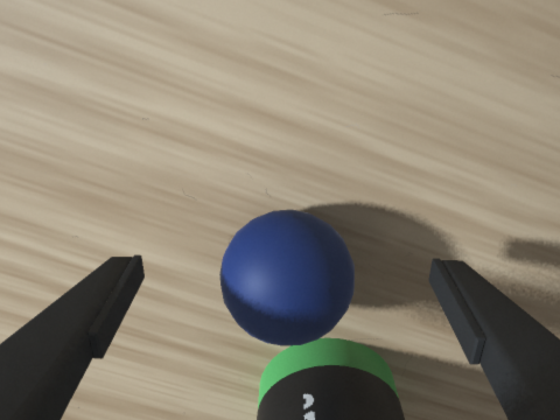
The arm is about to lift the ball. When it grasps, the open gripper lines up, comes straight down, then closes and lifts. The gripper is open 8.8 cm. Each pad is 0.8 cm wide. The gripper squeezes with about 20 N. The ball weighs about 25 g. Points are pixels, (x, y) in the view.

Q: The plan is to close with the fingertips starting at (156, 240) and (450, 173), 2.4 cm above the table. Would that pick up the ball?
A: No.
